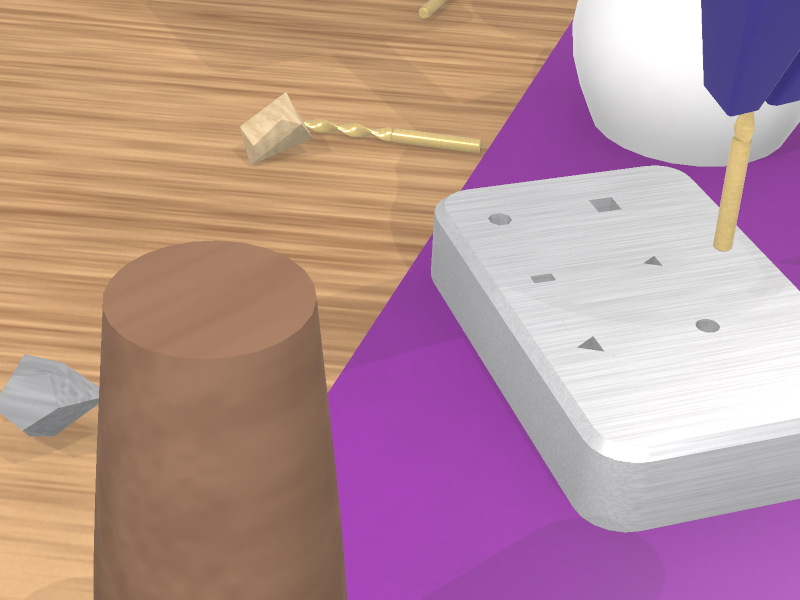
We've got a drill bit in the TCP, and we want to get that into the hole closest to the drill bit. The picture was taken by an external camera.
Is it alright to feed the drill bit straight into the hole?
Yes. It's lined up and straight, so guide it straight in.
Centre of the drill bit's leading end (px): [722, 247]
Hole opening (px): [707, 325]
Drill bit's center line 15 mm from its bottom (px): [735, 173]
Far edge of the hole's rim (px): [708, 319]
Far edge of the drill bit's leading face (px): [723, 242]
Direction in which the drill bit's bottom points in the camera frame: [-0.04, 0.83, 0.55]
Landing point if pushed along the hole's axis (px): [707, 326]
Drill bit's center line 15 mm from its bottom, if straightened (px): [735, 174]
